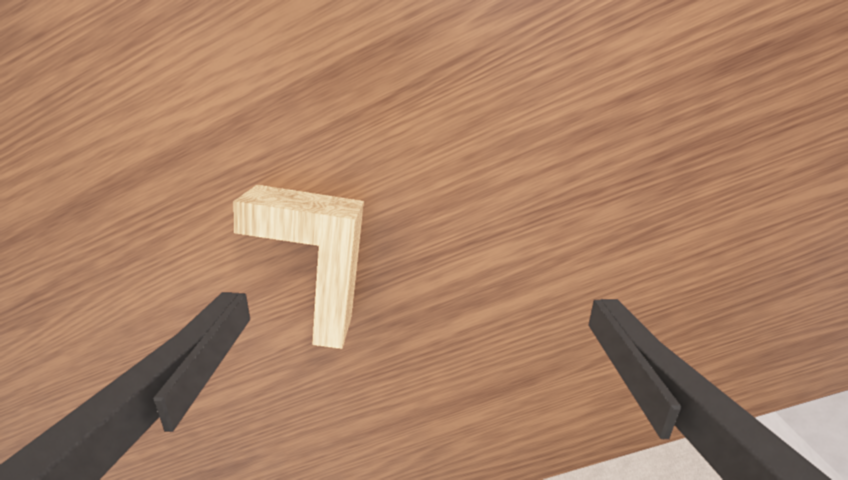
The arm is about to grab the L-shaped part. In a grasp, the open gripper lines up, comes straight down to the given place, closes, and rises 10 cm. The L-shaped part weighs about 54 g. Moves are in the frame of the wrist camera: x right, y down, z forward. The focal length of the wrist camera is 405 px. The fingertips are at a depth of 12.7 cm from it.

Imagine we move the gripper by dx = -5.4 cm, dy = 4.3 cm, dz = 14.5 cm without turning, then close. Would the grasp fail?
No

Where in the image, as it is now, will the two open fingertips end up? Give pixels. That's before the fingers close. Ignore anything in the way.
(262, 335) and (421, 337)

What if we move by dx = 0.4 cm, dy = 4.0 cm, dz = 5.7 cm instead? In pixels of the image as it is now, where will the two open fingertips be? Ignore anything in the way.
(310, 372) and (546, 376)

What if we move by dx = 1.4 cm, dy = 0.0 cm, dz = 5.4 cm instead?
(332, 286) and (571, 290)

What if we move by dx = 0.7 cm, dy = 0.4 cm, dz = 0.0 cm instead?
(271, 319) and (612, 325)

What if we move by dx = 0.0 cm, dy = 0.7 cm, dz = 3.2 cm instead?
(284, 311) and (556, 316)
